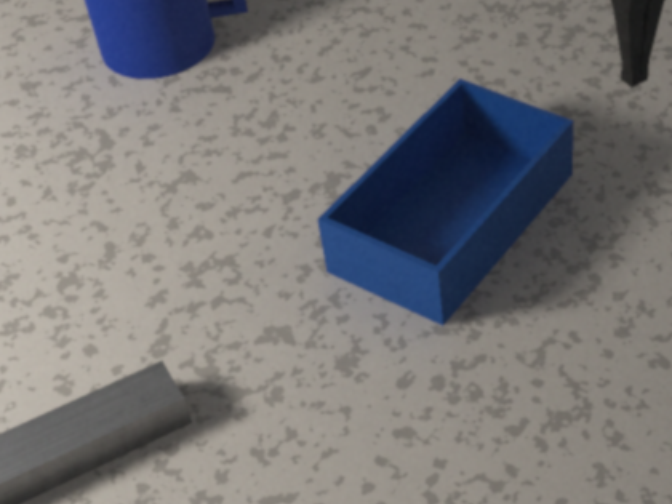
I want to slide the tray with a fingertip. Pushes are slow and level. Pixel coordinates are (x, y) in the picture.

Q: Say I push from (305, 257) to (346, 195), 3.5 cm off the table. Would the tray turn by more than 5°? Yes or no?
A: Yes

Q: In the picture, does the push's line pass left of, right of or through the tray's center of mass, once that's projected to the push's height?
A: Left of it

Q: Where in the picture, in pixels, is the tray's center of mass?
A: (452, 202)
